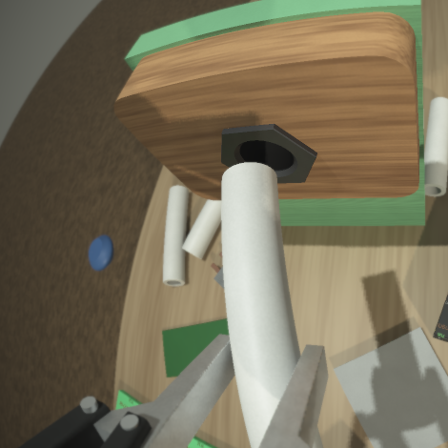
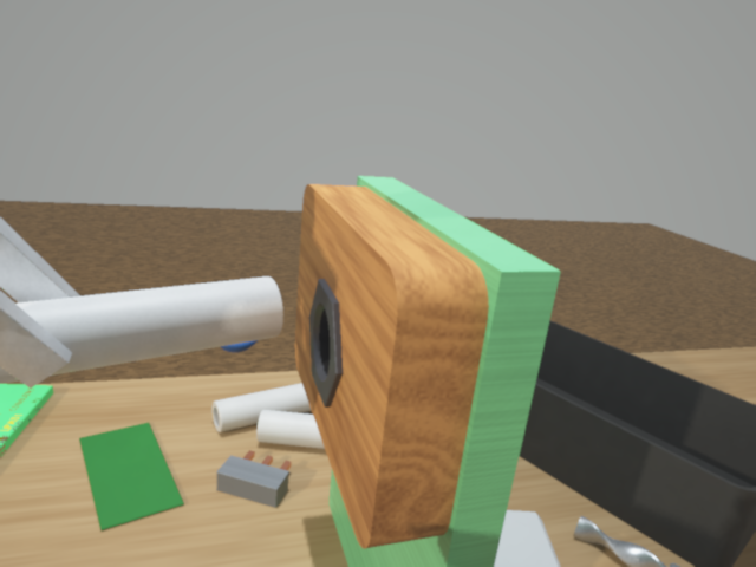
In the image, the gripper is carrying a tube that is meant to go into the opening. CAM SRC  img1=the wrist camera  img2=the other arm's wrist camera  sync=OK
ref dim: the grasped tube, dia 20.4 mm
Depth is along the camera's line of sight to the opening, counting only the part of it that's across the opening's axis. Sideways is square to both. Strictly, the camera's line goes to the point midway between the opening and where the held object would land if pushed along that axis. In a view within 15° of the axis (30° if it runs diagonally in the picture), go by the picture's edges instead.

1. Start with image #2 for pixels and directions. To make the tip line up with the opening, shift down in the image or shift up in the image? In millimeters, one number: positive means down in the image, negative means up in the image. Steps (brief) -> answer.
Tip at [270, 307], opening at [321, 342]
Gap along the axis ≈ 19.5 mm
Pushed straight in, it lands at [327, 305]
Its miss has a component of 36.3 px up in the image
Scale that way ≈ 2.81 px/mm
Offset = 36.3 / 2.81 = 12.9 mm
Answer: +12.9

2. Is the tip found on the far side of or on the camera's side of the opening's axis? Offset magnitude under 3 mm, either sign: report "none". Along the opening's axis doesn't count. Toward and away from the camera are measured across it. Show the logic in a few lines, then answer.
Image #2: tip at [270, 307], opening at [321, 342]
Image #1: tip at [249, 179], opening at [265, 160]
Let g be the gap along the axis, d the offset away from image #2's camera, and s the offset downward in image #2
s ≈ -12.9 mm
In image #2 it looks 16.4 mm out along the axis: 0.98 g + 0.22 d + 0.01 s = 16.4
In image #1 it looks -4.0 mm across the axis (right is positive): -0.56 d + 0.83 s = -4.0
Solving: g = 19.6 mm, d = -12.0 mm
Answer: camera's side

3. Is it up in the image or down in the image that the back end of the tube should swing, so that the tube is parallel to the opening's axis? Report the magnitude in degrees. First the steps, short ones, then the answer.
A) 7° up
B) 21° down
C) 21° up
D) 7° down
Tip at [270, 307]
50 mm back along its center line: [106, 329]
If it were straight, that would be at [105, 310]
The difference has a component of 19.5 px down in the image
At about 3.38 px/mm, that's 19.5 / 3.38 = 5.8 mm
Its back end leans asin(5.8 / 50) = 7° that way, so its tip points up in the image
Answer: A

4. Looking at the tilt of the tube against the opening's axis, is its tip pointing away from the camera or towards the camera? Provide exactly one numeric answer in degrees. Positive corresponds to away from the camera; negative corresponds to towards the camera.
+14
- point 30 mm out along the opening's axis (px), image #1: [250, 225]
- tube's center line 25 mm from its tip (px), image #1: [252, 243]
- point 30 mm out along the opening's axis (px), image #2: [236, 346]
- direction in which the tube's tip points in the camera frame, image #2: [0.83, -0.11, 0.54]
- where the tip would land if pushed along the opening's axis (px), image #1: [261, 135]

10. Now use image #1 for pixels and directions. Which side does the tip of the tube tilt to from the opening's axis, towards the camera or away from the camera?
away

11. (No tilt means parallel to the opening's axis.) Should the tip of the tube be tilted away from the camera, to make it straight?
No
